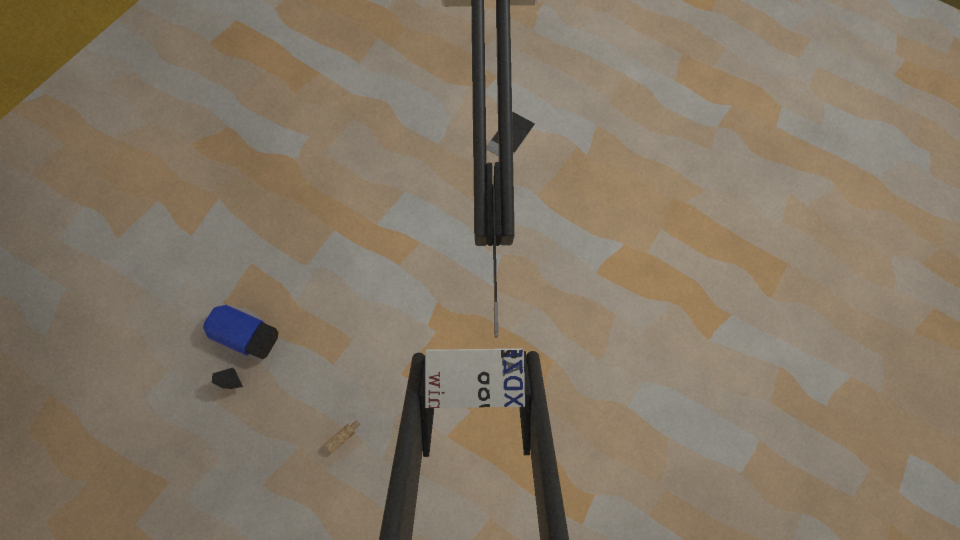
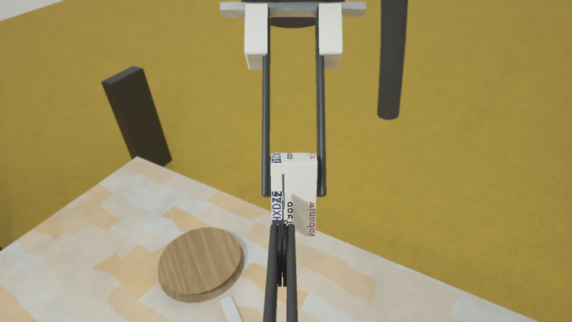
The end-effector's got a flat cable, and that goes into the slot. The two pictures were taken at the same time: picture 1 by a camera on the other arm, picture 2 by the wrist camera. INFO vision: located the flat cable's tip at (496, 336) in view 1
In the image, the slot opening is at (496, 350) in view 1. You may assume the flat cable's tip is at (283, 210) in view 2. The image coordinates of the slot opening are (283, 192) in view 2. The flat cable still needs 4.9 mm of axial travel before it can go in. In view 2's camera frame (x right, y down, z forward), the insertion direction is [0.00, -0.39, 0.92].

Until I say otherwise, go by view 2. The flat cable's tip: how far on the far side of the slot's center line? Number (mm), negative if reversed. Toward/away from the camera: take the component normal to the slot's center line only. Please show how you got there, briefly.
View 2: tip at (283, 210), slot at (283, 192)
View 1: tip at (496, 336), slot at (496, 350)
Let g be the gap along the axis, d the offset away from view 2's camera, and s the offset to the right in view 2
s ≈ -0.1 mm
In view 2 it looks 10.5 mm out along the axis: 0.46 g + 0.89 d = 10.5
In view 1 it looks 4.6 mm out along the axis: 1.0 g - 0.03 d = 4.6
Solving: g = 4.9 mm, d = 9.3 mm
=> +9.3
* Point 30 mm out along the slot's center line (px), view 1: (494, 254)
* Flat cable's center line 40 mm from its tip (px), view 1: (493, 215)
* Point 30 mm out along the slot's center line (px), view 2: (282, 218)
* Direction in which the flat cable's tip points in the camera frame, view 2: [0.00, -0.38, 0.92]
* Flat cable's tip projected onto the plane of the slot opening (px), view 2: (283, 206)
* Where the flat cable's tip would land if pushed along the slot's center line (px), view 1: (496, 351)
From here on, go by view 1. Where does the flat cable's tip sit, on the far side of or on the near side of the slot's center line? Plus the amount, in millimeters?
Far side, 9.2 mm
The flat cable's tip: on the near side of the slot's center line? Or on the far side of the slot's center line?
Far side
